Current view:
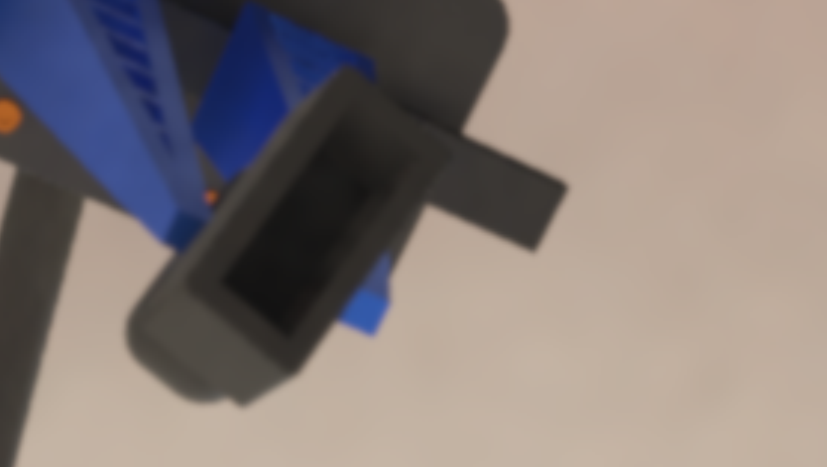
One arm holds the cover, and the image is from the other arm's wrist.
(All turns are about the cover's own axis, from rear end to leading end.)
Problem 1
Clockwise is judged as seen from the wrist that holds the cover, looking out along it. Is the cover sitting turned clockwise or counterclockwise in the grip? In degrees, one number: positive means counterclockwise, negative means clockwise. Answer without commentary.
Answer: 17
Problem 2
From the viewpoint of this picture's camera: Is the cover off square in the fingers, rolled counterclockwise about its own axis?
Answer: No
